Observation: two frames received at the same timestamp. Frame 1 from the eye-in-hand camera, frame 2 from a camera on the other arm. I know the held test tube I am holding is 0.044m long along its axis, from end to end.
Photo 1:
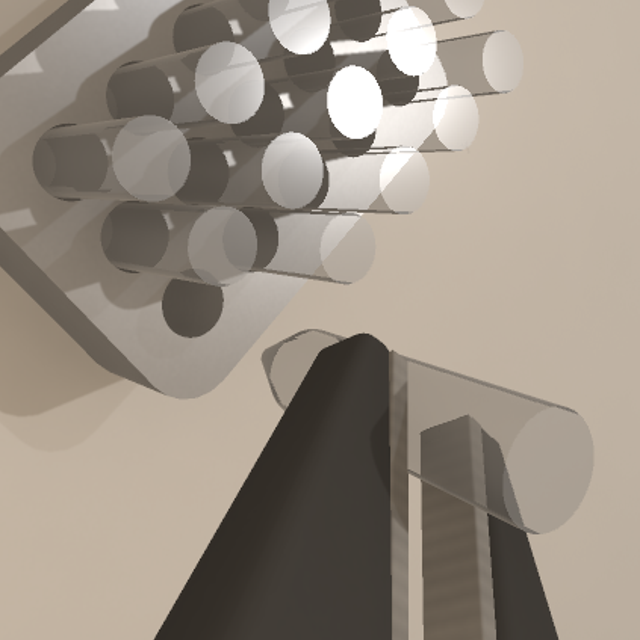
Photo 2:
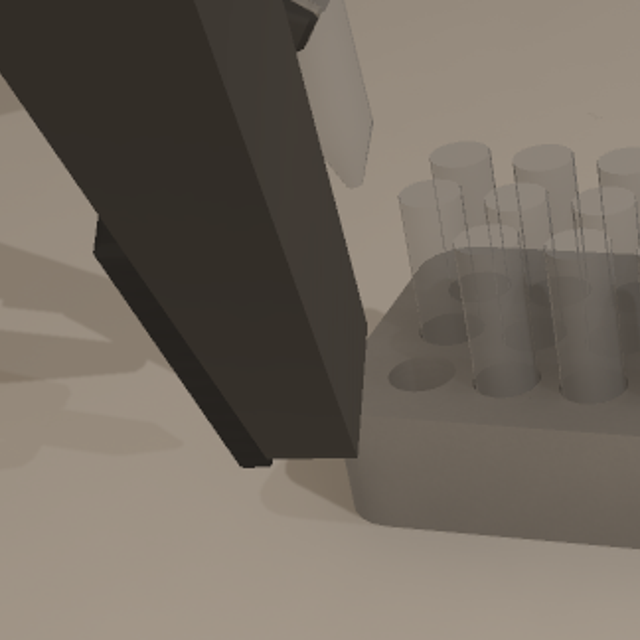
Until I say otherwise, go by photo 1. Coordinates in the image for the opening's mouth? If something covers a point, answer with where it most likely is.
(193, 303)

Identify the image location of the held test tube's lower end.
(270, 357)

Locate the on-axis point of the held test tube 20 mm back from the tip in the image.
(367, 396)

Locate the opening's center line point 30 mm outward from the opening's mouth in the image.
(312, 329)

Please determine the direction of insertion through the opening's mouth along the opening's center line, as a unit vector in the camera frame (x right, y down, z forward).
[-0.62, -0.06, 0.78]

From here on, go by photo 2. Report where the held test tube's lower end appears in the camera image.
(354, 184)

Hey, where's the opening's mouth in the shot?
(422, 373)

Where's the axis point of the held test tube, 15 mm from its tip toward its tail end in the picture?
(330, 88)

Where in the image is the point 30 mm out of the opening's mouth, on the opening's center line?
(391, 200)

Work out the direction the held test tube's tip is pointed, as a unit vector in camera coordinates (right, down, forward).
[0.15, 0.84, 0.52]

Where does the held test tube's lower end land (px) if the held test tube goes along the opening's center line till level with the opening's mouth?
(387, 361)

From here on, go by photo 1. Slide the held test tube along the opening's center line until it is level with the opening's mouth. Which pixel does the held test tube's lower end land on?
(151, 323)

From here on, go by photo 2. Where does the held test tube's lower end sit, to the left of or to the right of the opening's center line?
left

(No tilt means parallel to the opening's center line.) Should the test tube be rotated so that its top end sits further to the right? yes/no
yes

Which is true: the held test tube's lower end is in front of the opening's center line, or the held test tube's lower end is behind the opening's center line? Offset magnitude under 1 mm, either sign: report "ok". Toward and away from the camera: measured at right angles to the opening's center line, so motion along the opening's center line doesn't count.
behind

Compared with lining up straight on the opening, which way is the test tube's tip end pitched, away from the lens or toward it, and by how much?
Toward the lens, 5°

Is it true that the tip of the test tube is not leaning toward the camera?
No

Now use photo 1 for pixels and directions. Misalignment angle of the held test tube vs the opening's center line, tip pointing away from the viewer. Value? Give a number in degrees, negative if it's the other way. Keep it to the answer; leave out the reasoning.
+5

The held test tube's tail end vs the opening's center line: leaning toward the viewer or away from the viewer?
toward
